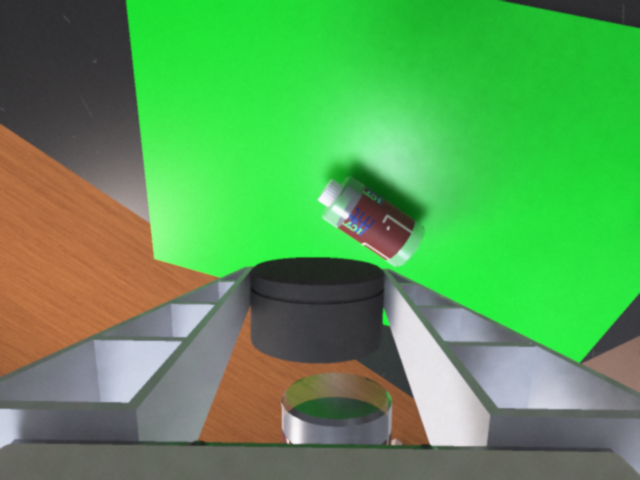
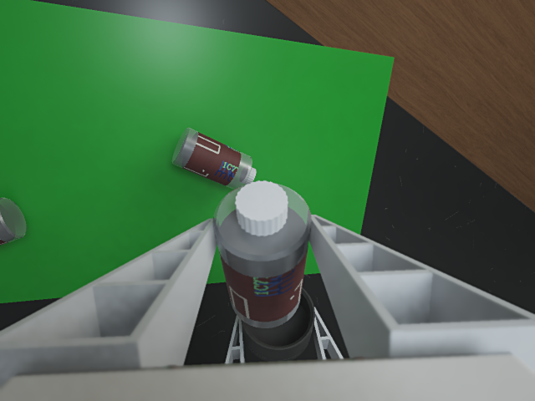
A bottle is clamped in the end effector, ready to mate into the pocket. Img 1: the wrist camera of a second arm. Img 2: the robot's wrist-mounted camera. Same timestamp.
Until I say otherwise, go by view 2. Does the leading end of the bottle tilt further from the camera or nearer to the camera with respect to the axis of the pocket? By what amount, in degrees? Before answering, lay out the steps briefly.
If it were straight, the bottle would be seen about 27° from end-on
It's seen about 24° from end-on
Its rear end leans 27 - 24 = 3° nearer to the camera, so its leading end points further from the camera
Final answer: 3° further
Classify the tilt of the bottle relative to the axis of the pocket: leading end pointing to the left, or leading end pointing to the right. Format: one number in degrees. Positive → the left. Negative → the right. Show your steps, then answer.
Leading end at (265, 294)
50 mm back along its center line: (263, 258)
If it were straight, that would be at (265, 254)
The difference has a component of 1.1 px to the left
At about 1.68 px/mm, that's 1.1 / 1.68 = 0.7 mm
Its rear end leans asin(0.7 / 50) = 1° that way, so its leading end points to the right
Final answer: -1
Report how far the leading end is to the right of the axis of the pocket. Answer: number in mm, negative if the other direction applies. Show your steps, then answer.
Leading end at (265, 294), pocket at (277, 311)
Gap along the axis ≈ 27.2 mm
Pushed straight in, it lands at (265, 310)
Its miss has a component of 12.3 px to the left
Scale that way ≈ 1.3 px/mm
Offset = 12.3 / 1.3 = 9.5 mm
Final answer: -9.5
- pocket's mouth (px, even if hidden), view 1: (316, 335)
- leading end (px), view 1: (336, 393)
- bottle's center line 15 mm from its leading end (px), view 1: (336, 425)
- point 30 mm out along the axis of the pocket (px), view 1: (315, 400)
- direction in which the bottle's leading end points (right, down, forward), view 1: [0.00, -1.00, -0.07]
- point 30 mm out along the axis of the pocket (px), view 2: (278, 292)
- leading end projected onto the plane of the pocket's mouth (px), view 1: (337, 335)
